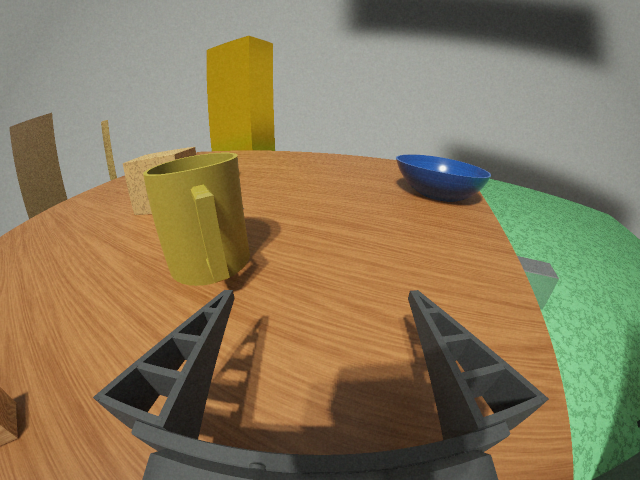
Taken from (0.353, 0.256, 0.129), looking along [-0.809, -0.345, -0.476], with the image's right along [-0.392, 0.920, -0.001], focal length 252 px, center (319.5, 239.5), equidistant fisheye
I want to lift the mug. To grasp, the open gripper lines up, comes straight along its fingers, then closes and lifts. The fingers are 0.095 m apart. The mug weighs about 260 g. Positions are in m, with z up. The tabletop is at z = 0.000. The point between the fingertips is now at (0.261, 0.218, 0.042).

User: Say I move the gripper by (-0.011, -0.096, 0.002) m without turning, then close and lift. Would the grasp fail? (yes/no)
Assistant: no
